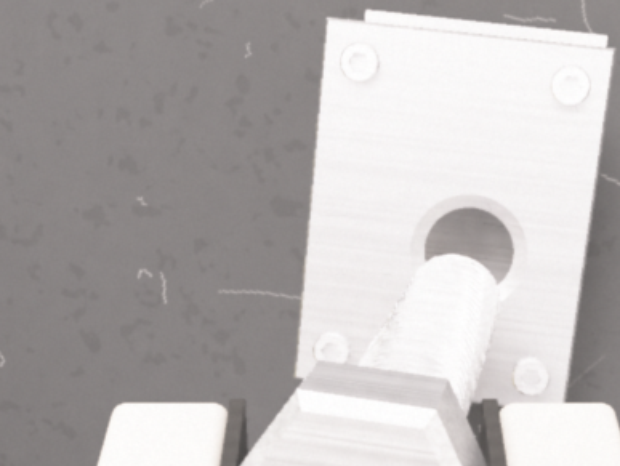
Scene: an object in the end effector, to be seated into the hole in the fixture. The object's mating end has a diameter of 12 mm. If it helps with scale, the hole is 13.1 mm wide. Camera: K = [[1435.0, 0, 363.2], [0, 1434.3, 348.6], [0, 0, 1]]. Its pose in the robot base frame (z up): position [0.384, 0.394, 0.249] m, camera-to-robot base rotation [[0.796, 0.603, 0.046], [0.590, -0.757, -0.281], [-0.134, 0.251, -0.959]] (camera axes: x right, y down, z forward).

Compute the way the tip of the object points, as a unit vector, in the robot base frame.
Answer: [0.02, 0.04, -1.00]
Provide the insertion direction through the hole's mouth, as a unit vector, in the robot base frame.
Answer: [0.00, 0.00, -1.00]
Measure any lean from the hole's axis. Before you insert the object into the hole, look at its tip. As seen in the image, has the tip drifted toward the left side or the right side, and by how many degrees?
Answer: The right side, 2 degrees
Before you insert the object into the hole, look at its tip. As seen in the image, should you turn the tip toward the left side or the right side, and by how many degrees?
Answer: The left side, 2 degrees
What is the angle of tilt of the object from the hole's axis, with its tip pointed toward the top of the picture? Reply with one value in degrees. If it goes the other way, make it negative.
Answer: 1
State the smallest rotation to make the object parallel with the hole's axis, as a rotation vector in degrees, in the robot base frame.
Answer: [-2, 1, 0]
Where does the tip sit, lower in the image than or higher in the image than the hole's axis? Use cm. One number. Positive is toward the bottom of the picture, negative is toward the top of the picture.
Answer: 0.01
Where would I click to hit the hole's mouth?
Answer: (468, 252)
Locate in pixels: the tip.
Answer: (454, 300)
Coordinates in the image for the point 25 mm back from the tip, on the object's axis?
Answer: (427, 356)
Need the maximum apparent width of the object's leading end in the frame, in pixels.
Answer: 93
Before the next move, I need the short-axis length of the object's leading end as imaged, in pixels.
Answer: 89
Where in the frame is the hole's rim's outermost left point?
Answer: (423, 251)
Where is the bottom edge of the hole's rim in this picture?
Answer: (467, 296)
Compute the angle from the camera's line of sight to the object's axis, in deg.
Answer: 15
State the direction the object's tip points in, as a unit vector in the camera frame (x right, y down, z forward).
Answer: [0.17, -0.27, 0.95]
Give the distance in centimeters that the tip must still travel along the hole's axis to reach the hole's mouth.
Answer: Hard to tell from nearly end-on: about 2.50 to 4.70 cm. A look from the side would settle it.
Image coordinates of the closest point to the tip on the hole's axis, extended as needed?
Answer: (452, 299)
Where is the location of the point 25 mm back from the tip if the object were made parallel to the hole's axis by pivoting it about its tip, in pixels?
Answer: (436, 351)
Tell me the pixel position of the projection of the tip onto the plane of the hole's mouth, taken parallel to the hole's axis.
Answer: (470, 253)
